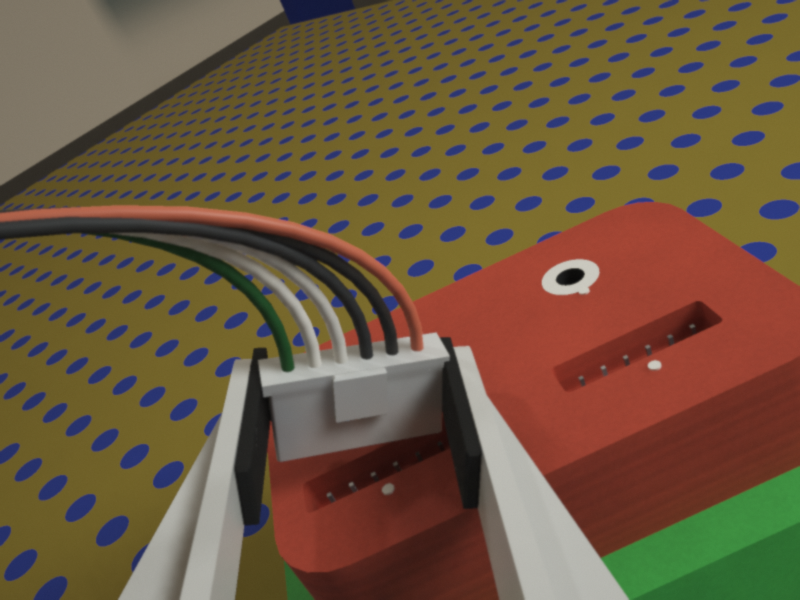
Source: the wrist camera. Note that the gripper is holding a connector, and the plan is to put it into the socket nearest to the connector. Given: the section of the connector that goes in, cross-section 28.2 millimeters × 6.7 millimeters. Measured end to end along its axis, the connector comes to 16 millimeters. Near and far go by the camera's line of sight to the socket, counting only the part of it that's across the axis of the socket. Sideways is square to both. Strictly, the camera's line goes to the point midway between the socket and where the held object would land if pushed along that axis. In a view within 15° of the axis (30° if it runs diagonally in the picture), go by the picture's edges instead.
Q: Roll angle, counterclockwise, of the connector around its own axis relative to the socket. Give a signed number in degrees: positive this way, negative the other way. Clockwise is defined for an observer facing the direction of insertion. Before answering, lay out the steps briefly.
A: Across its leading end, its midline runs from x=275, y=450 to x=437, y=420
Matched to the socket, that would run from x=274, y=448 to x=437, y=422
So it's rolled about 2° counterclockwise
Answer: 2
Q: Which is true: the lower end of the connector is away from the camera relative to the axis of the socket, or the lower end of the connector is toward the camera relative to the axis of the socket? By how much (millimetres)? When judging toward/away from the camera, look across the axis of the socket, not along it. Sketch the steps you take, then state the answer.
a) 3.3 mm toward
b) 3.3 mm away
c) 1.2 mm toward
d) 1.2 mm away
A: Leading end at x=358, y=435, socket at x=381, y=463
Gap along the axis ≈ 5.2 mm
Pushed straight in, it lands at x=369, y=454
Its miss has a component of 13.0 px away from the camera
Scale that way ≈ 3.9 px/mm
Offset = 13.0 / 3.9 = 3.3 mm
Answer: b
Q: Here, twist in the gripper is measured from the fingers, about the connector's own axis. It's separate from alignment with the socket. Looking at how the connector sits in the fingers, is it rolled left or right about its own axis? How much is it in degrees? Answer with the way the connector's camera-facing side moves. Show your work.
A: Across its leading end, its midline runs from x=275, y=450 to x=437, y=420
Square in the fingers, that would run from x=274, y=440 to x=440, y=429
So it's rolled about 10° right
Answer: right, 10 degrees
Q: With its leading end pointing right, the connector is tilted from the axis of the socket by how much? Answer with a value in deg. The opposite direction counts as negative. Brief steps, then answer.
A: Leading end at x=358, y=435
10 mm back along its center line: x=355, y=388
If it were straight, that would be at x=334, y=393
The difference has a component of 21.5 px right
At about 6.16 px/mm, that's 21.5 / 6.16 = 3.5 mm
Its rear end leans asin(3.5 / 10) = 20° that way, so its leading end points left
Answer: -20
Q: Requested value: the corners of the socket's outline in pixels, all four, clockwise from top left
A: x=302, y=483, x=451, y=414, x=464, y=441, x=306, y=514
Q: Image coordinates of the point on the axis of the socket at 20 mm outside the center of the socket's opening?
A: x=332, y=379
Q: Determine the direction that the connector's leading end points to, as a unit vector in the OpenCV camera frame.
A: [0.01, 0.86, 0.50]
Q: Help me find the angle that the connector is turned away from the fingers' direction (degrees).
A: 90 degrees
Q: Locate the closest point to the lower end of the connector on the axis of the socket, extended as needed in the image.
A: x=369, y=443
